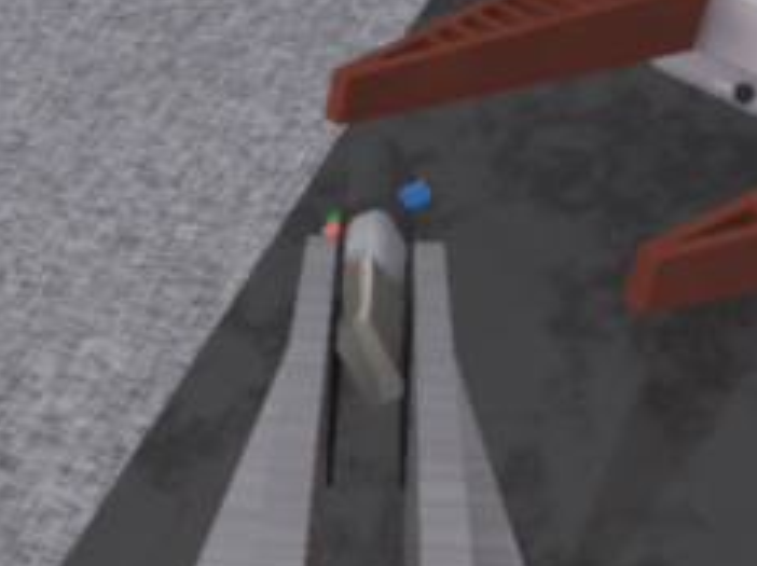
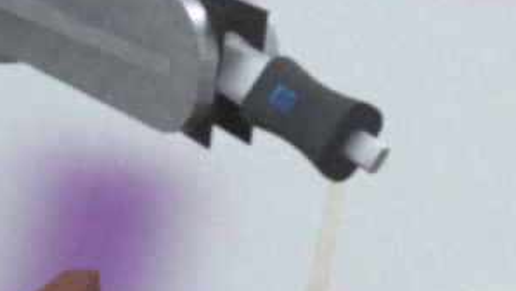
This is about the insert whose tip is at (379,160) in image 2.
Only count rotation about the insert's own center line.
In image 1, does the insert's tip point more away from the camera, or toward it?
Away
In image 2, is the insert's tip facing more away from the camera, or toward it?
Toward
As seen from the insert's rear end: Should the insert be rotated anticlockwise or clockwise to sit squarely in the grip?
Clockwise
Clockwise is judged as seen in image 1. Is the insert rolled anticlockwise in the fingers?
Yes
